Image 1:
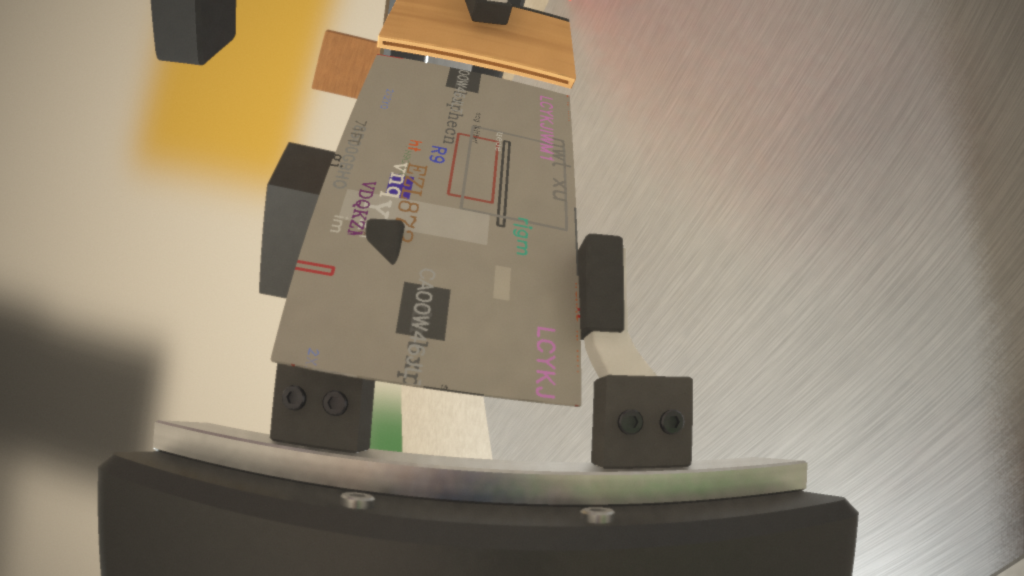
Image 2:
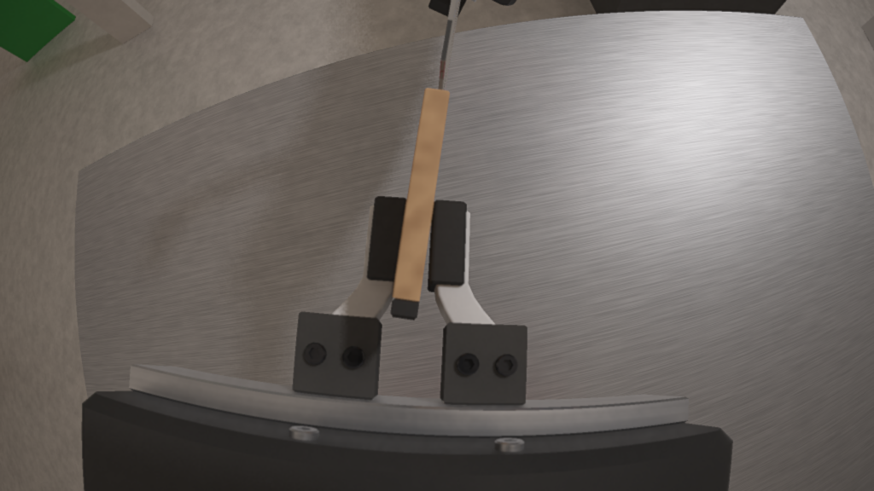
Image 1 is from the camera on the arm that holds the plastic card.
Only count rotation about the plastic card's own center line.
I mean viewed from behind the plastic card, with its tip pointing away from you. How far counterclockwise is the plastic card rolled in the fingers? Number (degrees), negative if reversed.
-11

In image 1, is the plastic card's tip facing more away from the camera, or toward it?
away

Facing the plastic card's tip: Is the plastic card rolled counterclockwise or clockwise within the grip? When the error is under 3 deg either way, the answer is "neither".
counterclockwise

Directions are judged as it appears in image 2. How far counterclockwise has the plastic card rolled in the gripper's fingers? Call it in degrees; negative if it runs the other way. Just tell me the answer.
11
